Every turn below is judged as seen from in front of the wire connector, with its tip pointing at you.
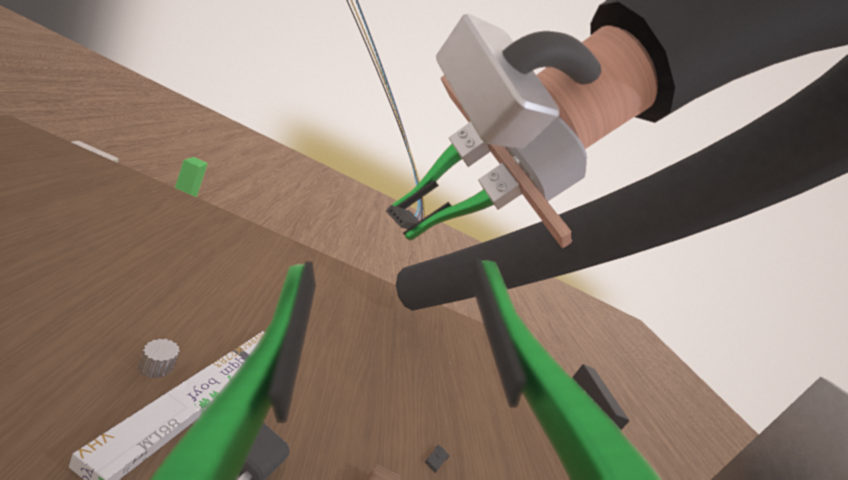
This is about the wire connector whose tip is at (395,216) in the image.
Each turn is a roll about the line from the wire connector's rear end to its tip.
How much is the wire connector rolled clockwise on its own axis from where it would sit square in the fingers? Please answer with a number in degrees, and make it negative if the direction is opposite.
-11
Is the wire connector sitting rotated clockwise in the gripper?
no
